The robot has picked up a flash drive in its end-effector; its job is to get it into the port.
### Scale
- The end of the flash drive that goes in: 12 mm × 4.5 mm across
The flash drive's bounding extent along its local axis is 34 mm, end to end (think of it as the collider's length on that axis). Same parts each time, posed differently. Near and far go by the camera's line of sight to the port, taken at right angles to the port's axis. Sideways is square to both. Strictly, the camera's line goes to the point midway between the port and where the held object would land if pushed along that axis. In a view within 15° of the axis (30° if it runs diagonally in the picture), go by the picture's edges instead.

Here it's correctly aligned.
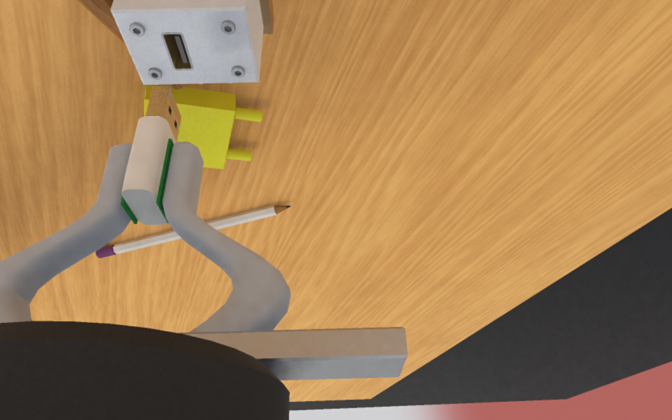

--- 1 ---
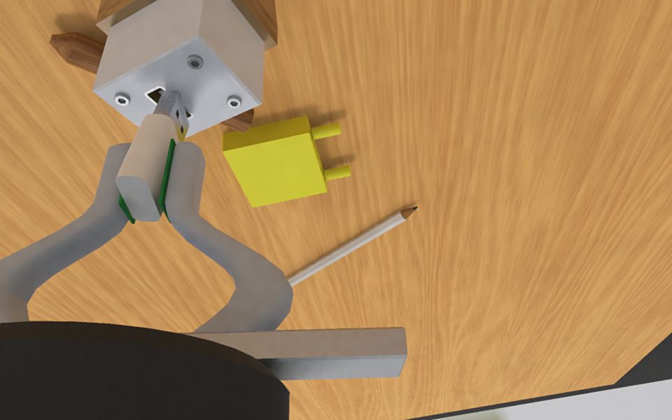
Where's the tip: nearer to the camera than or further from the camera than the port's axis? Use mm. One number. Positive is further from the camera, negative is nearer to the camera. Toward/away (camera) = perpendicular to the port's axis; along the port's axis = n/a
-1
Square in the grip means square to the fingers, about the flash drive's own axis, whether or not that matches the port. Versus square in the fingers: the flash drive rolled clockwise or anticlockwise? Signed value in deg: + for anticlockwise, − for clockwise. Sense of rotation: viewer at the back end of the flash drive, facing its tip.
-0.8
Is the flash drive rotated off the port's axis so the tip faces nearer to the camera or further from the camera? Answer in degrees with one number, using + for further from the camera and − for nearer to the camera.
5.2
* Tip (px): (177, 108)

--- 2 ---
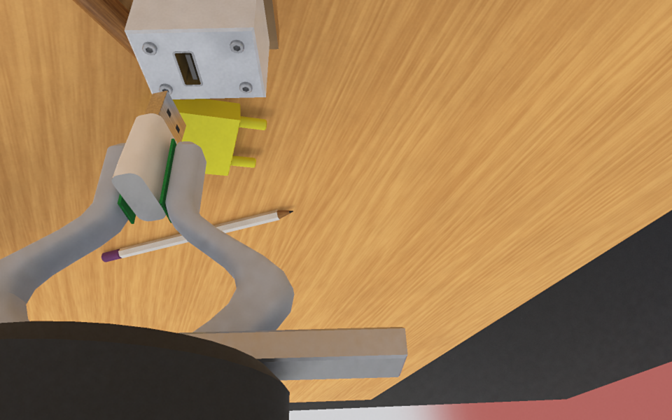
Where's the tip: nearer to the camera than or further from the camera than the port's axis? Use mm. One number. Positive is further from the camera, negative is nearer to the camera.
-3
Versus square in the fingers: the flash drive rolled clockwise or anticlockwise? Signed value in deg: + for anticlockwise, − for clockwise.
11.5
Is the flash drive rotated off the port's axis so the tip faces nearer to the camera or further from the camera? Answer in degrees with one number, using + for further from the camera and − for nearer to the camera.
9.8
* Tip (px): (169, 109)

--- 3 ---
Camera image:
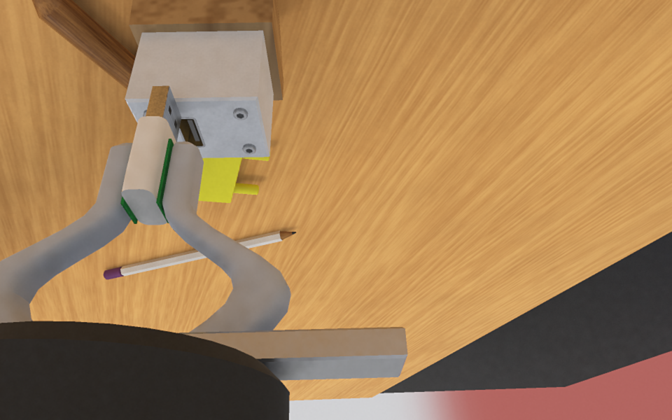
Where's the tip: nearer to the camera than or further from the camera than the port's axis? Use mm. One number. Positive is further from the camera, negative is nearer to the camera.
-12
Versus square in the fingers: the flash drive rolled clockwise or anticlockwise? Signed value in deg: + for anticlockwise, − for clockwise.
0.0
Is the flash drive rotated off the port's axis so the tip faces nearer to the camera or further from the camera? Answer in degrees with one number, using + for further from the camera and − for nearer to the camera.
1.7
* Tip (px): (167, 101)

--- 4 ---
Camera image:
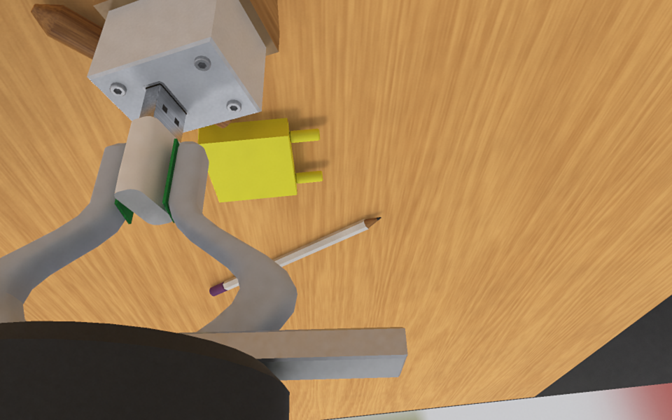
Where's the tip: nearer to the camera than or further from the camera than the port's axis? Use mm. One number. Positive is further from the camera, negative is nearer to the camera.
0
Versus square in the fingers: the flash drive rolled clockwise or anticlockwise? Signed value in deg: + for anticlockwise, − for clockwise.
18.6
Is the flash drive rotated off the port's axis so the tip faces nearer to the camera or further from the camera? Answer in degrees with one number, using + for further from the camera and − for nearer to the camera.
0.0
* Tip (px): (166, 101)

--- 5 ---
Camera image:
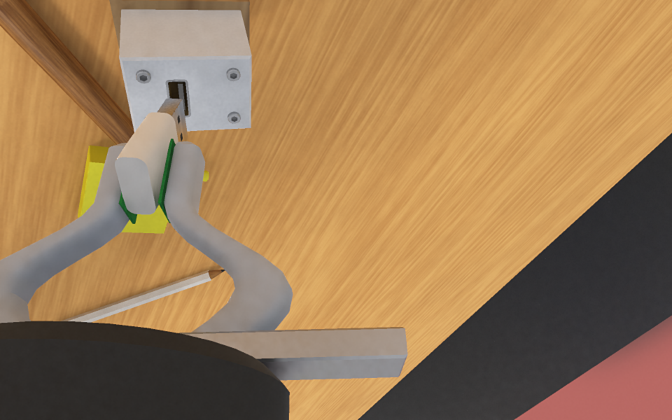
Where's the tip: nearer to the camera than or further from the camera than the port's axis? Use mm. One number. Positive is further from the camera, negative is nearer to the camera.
-3
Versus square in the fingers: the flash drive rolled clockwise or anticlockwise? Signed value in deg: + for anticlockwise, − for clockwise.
-3.6
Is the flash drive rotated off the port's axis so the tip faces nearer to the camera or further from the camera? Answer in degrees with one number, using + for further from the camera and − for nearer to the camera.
10.9
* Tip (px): (177, 118)

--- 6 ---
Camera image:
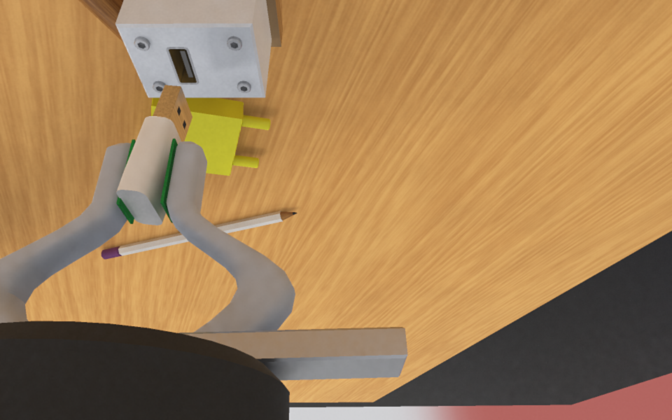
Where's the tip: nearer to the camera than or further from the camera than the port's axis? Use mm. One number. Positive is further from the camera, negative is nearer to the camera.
-1
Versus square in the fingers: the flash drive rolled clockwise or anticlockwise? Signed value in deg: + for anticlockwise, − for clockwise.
0.1
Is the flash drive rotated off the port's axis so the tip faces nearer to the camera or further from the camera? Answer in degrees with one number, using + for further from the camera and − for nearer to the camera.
-3.2
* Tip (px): (179, 101)

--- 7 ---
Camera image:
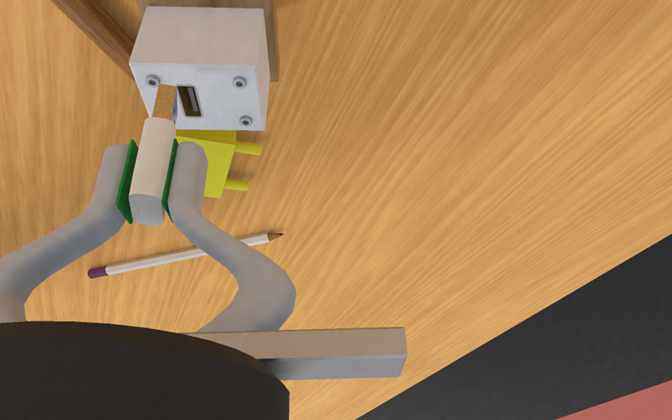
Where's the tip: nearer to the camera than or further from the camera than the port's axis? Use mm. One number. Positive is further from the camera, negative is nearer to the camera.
-13
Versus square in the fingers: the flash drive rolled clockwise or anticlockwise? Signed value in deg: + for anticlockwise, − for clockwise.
-15.1
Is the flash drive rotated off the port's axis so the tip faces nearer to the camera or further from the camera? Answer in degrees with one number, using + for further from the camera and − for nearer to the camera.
-4.9
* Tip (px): (168, 99)
